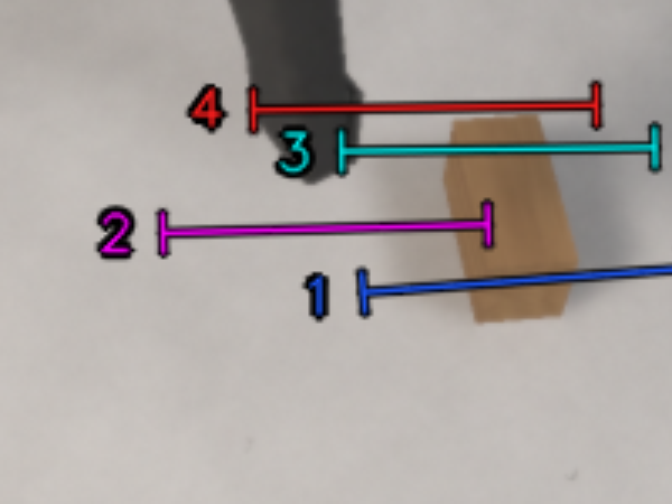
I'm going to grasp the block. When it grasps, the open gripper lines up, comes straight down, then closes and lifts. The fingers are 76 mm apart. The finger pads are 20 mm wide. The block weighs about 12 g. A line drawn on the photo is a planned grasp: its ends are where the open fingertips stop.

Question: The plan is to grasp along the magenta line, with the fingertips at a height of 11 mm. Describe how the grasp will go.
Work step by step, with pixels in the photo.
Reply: Open fingertips: (162, 233) and (487, 224)
Way in: a finger hits the block at (495, 162).
Answer: A finger hits the block on the way in.
